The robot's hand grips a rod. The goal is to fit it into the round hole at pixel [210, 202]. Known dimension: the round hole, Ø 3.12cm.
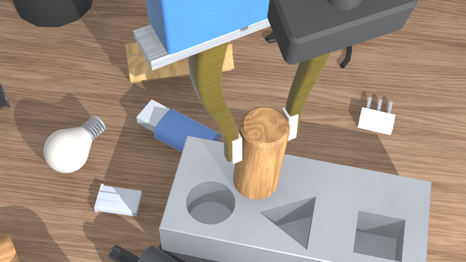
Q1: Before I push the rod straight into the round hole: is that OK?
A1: Not yet. Swing the rod's back end 3° left, pivoting on its leading end. Move the rod 27.8 mm left and 16.4 mm towards the camera. Then slide it straight in.
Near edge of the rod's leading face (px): [254, 198]
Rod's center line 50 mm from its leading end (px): [263, 137]
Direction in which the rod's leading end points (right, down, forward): [-0.07, 0.57, 0.82]
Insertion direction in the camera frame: [-0.02, 0.58, 0.82]
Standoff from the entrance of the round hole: 0.7 mm
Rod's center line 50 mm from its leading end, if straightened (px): [259, 137]
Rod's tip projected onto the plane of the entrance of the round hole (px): [255, 182]
